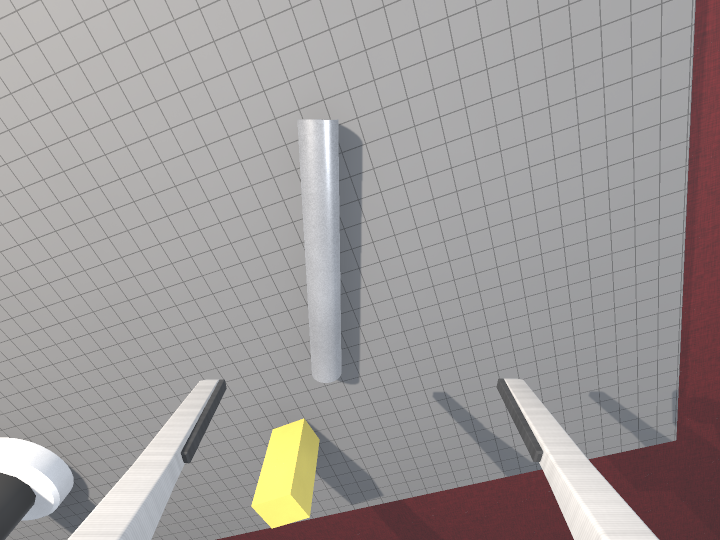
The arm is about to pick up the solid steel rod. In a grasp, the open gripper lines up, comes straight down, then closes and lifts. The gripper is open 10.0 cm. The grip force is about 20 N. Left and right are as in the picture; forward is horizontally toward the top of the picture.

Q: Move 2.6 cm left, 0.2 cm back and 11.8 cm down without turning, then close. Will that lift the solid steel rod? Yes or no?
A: Yes

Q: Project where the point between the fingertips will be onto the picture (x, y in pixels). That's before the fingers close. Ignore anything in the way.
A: (323, 262)
